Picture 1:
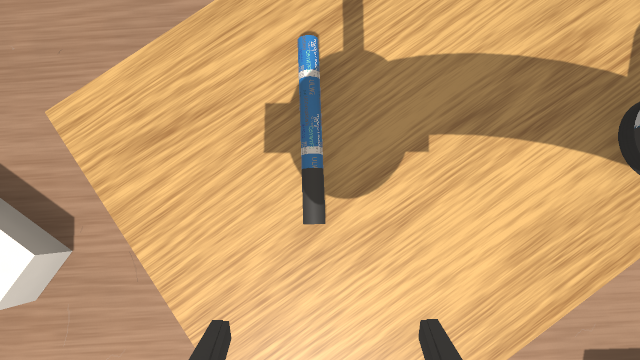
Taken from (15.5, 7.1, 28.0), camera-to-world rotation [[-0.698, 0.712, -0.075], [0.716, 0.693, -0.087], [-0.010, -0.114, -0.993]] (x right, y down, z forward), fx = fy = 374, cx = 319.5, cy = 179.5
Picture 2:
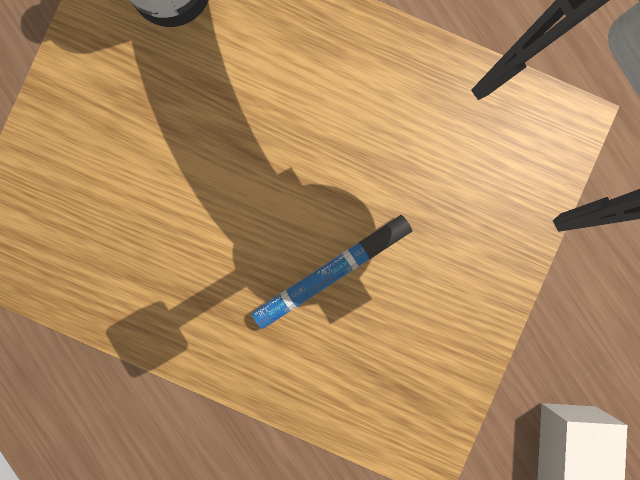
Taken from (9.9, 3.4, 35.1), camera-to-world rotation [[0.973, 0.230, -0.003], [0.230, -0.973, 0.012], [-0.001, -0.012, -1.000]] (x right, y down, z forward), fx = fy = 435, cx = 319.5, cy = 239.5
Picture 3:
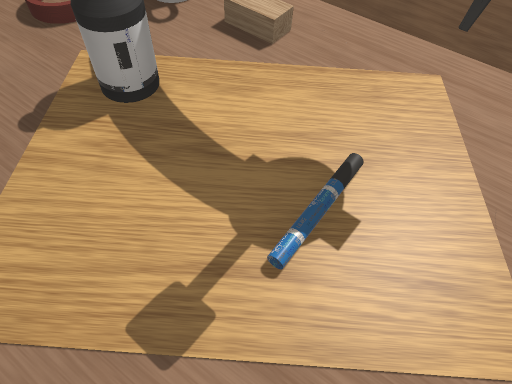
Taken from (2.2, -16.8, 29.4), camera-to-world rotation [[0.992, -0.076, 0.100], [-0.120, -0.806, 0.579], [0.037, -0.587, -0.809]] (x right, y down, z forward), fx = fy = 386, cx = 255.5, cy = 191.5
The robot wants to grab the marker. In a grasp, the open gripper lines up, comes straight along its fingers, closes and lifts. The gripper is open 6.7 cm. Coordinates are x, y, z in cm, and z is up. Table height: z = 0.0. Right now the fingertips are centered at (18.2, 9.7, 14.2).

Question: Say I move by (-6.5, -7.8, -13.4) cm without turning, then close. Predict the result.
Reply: It's held firmly, and lifts cleanly.

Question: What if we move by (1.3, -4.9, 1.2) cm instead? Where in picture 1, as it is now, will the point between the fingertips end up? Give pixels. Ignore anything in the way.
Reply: (192, 260)

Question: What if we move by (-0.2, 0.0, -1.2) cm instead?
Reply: (327, 316)
